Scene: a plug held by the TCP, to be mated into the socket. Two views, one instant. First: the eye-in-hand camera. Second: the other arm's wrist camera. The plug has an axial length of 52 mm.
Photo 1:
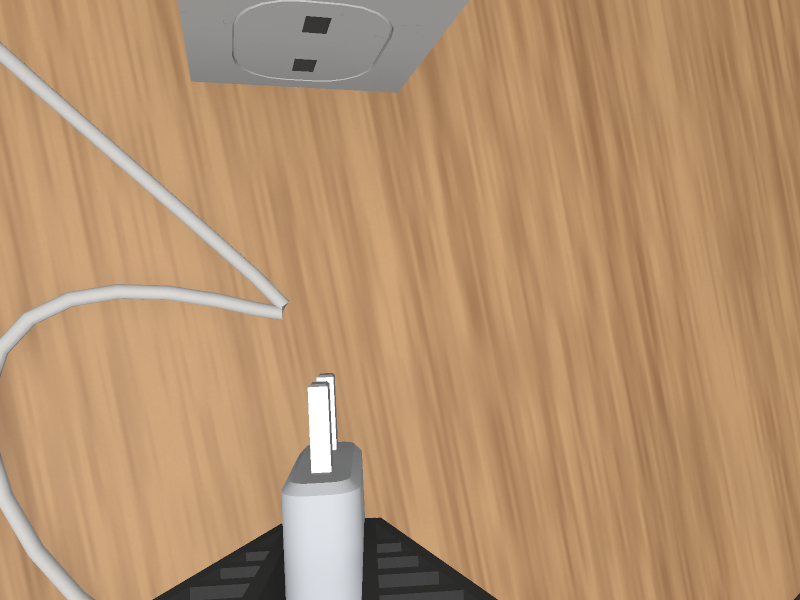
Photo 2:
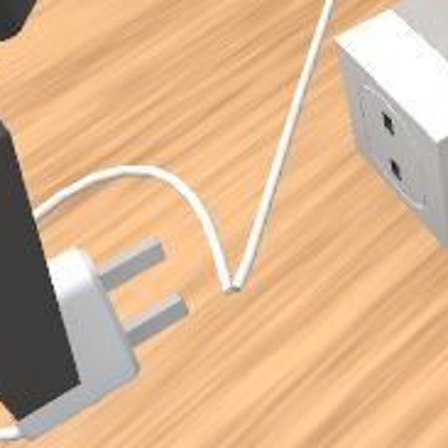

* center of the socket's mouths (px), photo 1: [309, 46]
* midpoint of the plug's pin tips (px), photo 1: [322, 378]
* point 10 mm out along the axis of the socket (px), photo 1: [311, 90]
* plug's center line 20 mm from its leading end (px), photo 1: [326, 468]
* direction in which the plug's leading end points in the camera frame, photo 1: [-0.05, -1.00, 0.04]
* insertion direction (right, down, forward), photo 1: [-0.03, -1.00, 0.01]
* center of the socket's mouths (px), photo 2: [392, 147]
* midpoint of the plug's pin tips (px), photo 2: [172, 275]
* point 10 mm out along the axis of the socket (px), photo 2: [365, 163]
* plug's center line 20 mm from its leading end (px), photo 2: [106, 313]
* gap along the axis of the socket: 74.7 mm
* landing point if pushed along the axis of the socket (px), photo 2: [392, 144]
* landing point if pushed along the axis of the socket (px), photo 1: [311, 44]

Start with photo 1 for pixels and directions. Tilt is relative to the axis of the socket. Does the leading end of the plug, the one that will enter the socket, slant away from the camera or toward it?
away

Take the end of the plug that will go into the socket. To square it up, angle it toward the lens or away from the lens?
Toward the lens

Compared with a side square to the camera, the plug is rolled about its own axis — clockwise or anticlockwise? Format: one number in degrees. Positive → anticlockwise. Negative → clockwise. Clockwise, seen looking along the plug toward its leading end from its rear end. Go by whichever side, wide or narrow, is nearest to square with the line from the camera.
4

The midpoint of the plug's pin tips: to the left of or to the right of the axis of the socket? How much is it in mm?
0.4 mm right

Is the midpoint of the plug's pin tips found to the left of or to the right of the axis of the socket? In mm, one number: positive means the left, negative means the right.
-0.4

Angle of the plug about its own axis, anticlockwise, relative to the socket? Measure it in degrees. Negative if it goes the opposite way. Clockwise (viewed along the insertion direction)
12

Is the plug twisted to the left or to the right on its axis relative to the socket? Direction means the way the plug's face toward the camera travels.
left

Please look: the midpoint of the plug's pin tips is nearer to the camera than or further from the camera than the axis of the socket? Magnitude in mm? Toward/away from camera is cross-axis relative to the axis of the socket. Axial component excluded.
1.2 mm nearer

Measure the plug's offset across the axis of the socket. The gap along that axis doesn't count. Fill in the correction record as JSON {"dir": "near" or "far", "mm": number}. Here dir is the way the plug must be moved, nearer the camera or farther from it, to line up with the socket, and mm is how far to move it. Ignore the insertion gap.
{"dir": "far", "mm": 1.2}

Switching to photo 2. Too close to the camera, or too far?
Too close.
